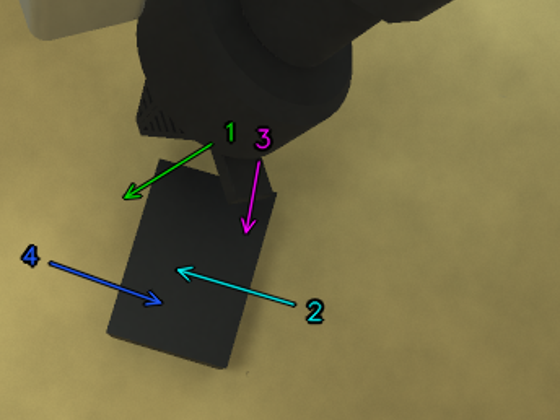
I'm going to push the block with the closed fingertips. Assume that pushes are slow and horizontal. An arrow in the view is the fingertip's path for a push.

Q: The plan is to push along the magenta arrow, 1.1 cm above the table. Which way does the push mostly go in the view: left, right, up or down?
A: down

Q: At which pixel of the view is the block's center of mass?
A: (190, 268)

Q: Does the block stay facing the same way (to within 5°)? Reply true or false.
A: false
